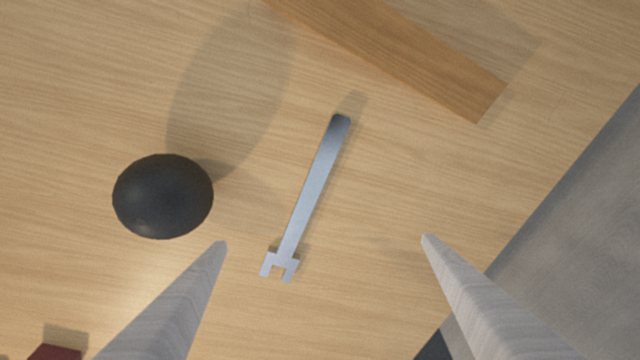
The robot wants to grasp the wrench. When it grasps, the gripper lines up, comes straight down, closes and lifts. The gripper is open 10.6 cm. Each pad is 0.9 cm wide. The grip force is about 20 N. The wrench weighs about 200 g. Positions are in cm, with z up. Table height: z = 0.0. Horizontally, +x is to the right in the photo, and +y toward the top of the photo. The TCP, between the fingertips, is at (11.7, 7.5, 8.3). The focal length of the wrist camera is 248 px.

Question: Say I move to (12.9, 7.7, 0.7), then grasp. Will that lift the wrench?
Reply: No.
